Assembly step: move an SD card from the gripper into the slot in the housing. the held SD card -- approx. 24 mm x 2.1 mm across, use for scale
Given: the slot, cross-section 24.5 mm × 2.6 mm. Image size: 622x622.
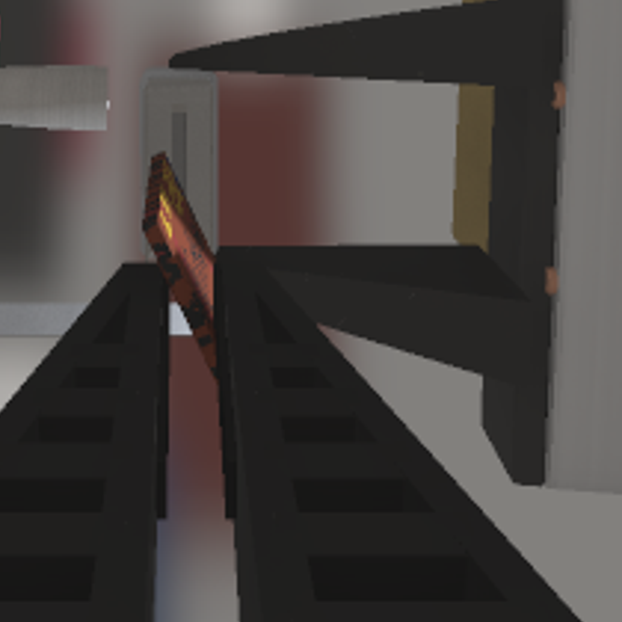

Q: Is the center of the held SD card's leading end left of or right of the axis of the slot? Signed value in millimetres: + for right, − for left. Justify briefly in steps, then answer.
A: Leading end at (190, 222), slot at (178, 180)
Gap along the axis ≈ 20.9 mm
Pushed straight in, it lands at (189, 191)
Its miss has a component of 10.4 px right
Scale that way ≈ 5.58 px/mm
Offset = 10.4 / 5.58 = 1.9 mm
Answer: 1.9
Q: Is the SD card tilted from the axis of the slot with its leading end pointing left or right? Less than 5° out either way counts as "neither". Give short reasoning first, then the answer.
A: Leading end at (190, 222)
30 mm back along its center line: (194, 310)
If it were straight, that would be at (194, 292)
The difference has a component of 0.4 px left
At about 8.61 px/mm, that's 0.4 / 8.61 = 0.0 mm
Its back end leans asin(0.0 / 30) = 0° that way
Answer: neither
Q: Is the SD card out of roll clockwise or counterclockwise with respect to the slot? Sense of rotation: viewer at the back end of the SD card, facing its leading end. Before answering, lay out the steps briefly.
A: Across its leading end, its midline runs from (184, 225) to (197, 220)
Matched to the slot, that would run from (184, 222) to (197, 222)
So it's rolled about 25° counterclockwise
Answer: Counterclockwise
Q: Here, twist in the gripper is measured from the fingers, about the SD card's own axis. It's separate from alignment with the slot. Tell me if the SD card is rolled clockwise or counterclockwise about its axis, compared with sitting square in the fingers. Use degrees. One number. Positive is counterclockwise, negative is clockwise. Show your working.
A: Across its leading end, its midline runs from (184, 225) to (197, 220)
Square in the fingers, that would run from (184, 222) to (197, 222)
So it's rolled about 25° counterclockwise
Answer: 25
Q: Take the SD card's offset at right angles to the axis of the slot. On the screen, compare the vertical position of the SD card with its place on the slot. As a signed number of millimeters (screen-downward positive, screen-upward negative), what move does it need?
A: -2.0 mm
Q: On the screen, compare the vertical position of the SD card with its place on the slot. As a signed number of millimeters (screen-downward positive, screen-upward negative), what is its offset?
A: +2.0 mm
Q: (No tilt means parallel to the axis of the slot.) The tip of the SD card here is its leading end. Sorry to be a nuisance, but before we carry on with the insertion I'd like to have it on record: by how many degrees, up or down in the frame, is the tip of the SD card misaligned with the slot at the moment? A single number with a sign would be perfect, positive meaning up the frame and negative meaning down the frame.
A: +4°
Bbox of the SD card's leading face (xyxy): [151, 150, 229, 294]
